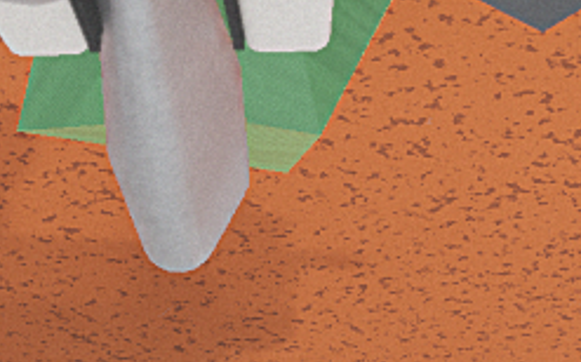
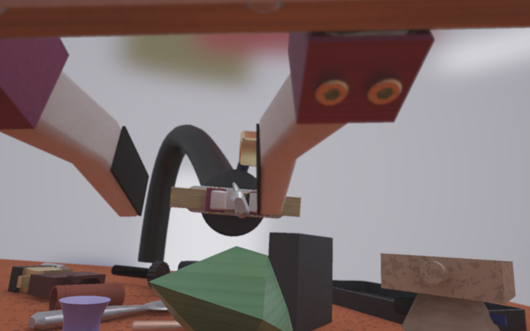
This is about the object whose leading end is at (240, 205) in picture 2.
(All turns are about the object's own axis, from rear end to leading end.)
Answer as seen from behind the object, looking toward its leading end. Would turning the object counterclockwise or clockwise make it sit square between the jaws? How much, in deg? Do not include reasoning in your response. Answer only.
counterclockwise, 27°
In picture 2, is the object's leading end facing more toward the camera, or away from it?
toward
